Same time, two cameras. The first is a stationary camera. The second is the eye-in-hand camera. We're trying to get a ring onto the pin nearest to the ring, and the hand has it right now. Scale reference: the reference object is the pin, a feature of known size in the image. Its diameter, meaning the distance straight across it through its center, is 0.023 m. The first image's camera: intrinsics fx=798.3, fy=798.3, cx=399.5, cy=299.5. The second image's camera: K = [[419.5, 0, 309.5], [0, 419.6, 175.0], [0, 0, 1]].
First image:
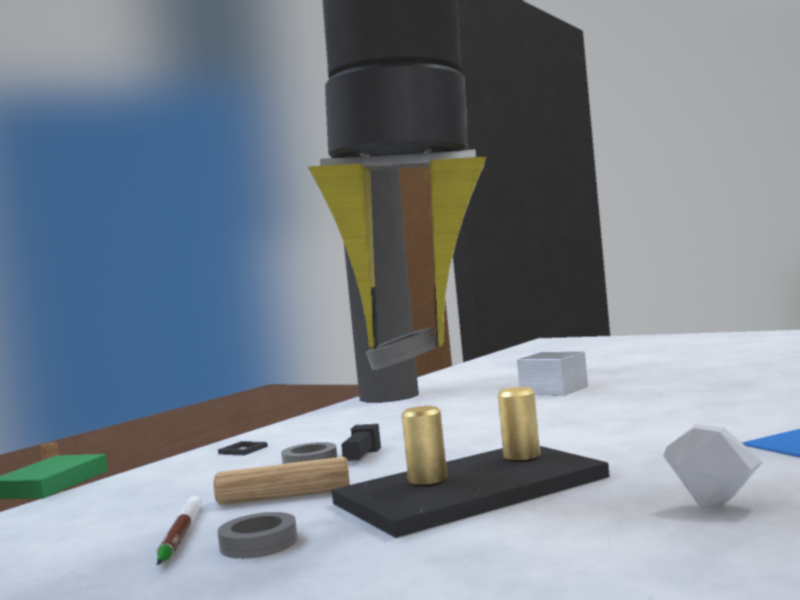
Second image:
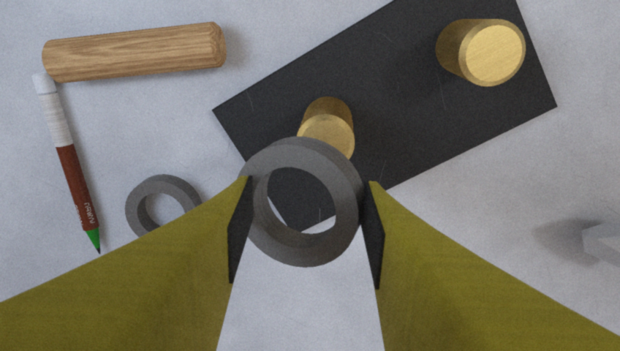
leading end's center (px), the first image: (405, 357)
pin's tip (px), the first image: (420, 408)
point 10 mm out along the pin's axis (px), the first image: (418, 391)
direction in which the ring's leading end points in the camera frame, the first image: [0.35, 0.94, 0.02]
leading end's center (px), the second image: (304, 196)
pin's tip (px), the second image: (325, 144)
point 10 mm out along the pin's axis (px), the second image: (324, 152)
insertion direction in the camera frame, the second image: [0.07, -0.35, 0.93]
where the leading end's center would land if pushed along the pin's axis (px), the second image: (311, 164)
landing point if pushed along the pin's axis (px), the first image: (411, 412)
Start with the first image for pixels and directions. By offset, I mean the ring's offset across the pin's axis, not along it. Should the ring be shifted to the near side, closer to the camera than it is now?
No
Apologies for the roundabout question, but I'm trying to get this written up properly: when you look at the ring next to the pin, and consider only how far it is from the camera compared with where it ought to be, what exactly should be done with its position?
Move it farther from the camera
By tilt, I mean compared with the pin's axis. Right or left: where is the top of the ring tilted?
left
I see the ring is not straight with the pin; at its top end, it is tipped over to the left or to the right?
It is tipped to the left.
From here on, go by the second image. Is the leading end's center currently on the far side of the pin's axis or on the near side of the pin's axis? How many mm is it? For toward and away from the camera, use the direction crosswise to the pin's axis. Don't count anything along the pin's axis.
9.0 mm to the far side
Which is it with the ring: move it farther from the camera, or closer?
Move it closer to the camera, 9.0 mm.
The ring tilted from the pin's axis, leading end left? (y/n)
no
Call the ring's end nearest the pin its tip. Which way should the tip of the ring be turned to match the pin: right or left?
Left
